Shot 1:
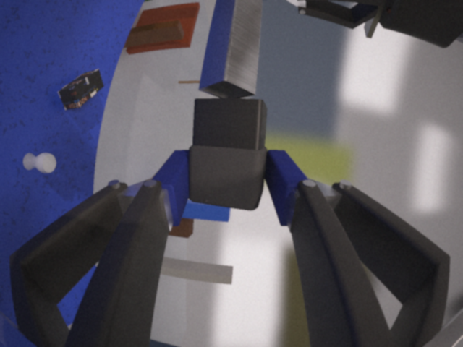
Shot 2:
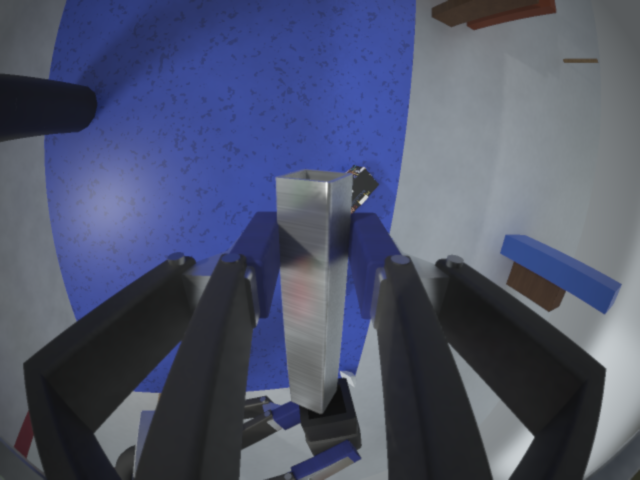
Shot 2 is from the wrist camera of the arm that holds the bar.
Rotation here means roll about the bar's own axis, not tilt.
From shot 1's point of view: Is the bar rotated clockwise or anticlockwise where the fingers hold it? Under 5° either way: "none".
anticlockwise
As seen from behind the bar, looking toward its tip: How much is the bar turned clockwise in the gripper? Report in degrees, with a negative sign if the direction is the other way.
+27
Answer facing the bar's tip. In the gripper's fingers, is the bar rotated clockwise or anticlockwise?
anticlockwise
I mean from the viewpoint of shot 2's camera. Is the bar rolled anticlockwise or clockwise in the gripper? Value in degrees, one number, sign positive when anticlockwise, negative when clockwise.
-27
